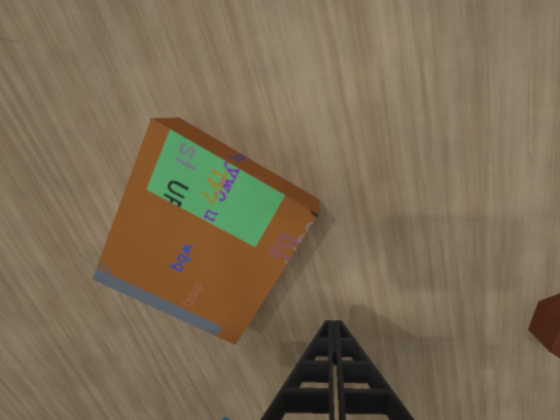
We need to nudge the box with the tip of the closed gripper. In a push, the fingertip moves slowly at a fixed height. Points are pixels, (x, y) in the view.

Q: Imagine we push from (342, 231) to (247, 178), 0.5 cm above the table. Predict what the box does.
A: It slides, and turns counterclockwise by about 35° (seen from above).
